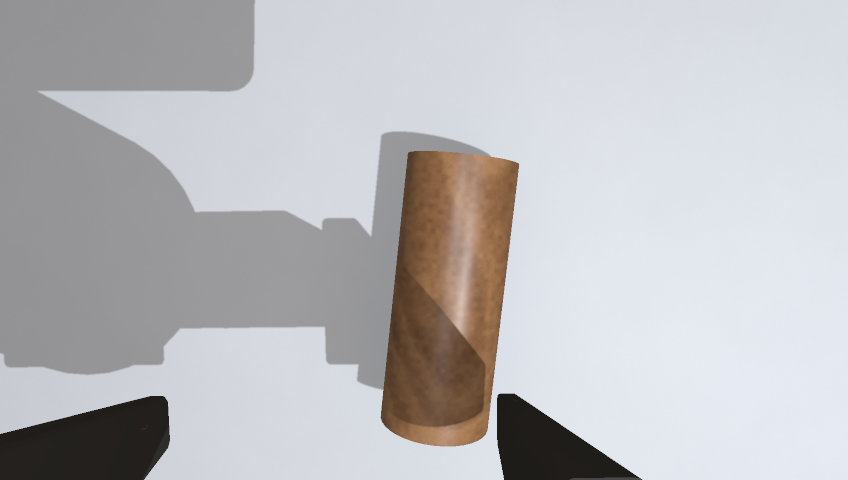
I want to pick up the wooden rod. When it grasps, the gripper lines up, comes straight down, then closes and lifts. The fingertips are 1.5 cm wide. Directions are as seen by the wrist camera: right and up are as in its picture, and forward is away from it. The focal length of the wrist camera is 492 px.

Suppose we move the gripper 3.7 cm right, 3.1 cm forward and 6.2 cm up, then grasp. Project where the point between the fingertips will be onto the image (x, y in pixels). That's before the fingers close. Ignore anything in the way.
(459, 203)

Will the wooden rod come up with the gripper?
Yes
